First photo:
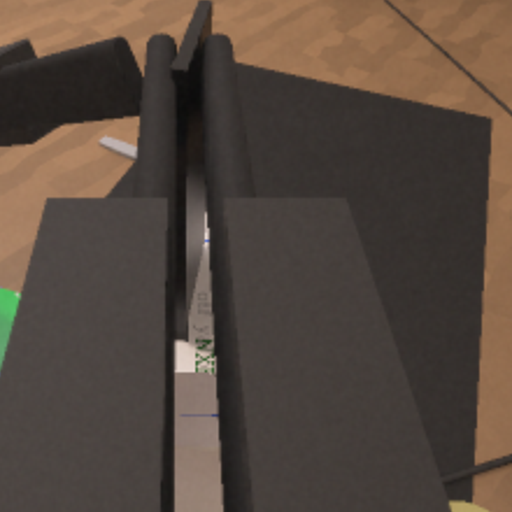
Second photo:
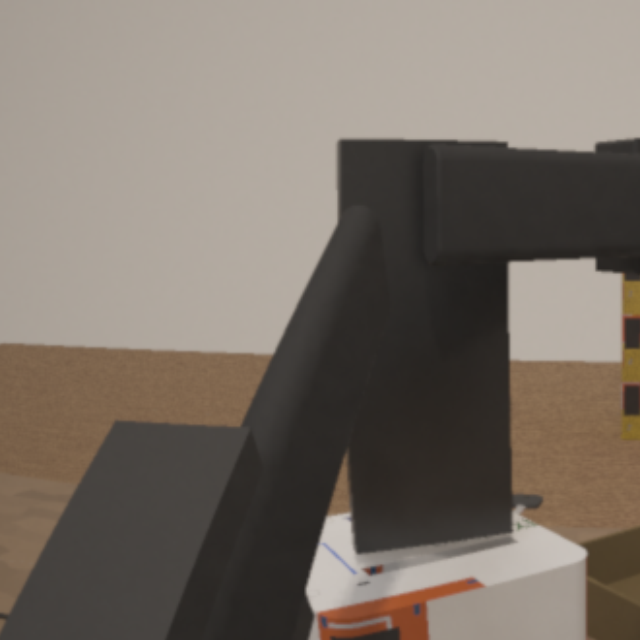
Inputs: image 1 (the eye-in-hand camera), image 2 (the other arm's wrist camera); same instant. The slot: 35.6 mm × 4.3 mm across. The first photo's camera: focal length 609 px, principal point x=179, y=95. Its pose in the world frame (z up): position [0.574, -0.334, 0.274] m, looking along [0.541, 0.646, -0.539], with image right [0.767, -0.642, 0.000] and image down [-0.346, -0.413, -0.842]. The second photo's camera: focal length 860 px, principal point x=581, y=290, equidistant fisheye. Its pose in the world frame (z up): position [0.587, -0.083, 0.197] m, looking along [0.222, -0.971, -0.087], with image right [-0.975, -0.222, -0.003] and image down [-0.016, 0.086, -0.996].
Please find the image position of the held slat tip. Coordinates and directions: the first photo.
x=190, y=282

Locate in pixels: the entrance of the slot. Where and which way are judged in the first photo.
x=181, y=289

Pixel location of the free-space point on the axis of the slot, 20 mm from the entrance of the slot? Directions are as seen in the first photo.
x=181, y=241

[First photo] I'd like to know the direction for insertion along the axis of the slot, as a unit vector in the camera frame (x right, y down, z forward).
[0.00, 0.84, 0.54]

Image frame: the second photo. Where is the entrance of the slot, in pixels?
x=442, y=555

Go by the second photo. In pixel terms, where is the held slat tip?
x=434, y=541

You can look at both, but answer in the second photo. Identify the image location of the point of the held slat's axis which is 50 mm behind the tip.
x=425, y=307

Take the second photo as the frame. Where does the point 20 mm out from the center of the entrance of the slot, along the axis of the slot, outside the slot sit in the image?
x=438, y=465

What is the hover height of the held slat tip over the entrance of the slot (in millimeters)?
2.5 mm

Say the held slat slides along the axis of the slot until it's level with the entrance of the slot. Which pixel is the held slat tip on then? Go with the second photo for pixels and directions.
x=435, y=552

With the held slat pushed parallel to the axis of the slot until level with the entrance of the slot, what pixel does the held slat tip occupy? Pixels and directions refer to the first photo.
x=190, y=287

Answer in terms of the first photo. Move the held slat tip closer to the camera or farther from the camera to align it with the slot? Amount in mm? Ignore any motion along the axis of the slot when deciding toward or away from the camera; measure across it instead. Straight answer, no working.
Closer, 0.5 mm

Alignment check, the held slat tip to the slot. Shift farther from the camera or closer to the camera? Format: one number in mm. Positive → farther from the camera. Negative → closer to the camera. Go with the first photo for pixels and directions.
-0.5

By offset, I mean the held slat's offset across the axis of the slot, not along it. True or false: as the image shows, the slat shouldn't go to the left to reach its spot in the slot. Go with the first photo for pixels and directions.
False

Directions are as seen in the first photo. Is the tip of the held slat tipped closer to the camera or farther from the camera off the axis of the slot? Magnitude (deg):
0.0°

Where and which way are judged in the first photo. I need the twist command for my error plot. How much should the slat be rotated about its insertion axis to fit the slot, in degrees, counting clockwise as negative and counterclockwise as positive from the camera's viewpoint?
9.8°

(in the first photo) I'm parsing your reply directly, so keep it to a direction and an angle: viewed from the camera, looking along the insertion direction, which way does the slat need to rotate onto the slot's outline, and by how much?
counterclockwise 9.8°

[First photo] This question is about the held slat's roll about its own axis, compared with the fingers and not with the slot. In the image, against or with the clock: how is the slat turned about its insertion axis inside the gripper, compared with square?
with the clock

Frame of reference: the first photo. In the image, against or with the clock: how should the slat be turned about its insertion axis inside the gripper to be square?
against the clock
